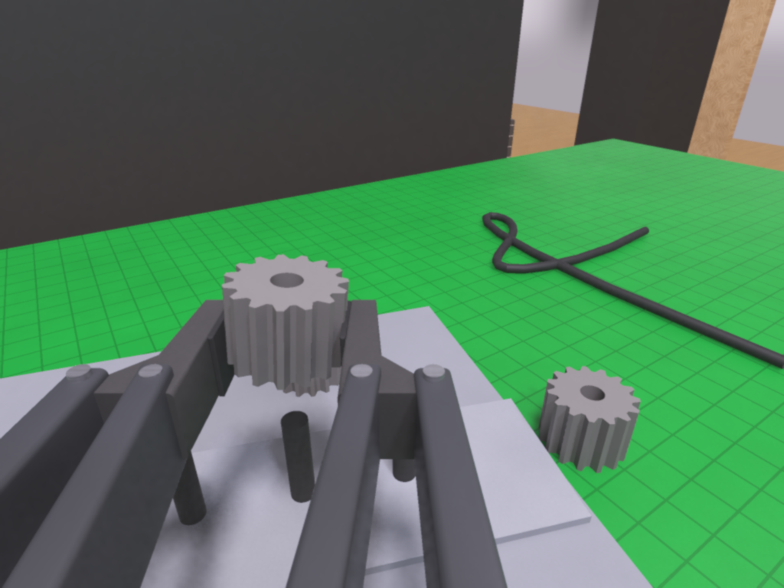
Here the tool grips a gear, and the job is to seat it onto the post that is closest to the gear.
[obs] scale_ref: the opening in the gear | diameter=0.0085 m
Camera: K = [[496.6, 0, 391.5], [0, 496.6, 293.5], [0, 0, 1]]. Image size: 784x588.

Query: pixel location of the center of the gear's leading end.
(287, 353)
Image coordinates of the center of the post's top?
(294, 419)
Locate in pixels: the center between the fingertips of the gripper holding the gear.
(293, 328)
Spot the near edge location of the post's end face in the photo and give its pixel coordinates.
(295, 429)
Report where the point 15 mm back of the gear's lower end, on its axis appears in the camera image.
(287, 306)
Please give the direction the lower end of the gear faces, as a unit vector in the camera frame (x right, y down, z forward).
[-0.10, 0.88, 0.47]
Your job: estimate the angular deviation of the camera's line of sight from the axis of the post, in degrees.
48
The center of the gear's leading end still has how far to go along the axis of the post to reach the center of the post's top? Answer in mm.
23 mm
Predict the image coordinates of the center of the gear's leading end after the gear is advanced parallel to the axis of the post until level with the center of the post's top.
(295, 418)
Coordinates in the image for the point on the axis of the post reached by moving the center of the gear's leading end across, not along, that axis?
(286, 355)
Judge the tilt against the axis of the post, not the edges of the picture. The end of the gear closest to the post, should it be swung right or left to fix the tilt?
It should be swung right.
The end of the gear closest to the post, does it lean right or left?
It leans left.
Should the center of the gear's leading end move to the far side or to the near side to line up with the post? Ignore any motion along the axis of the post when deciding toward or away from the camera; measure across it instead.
near side
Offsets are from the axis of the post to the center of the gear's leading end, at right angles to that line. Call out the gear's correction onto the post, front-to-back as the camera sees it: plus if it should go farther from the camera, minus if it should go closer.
-1 mm
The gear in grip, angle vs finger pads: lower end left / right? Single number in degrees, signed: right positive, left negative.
-6
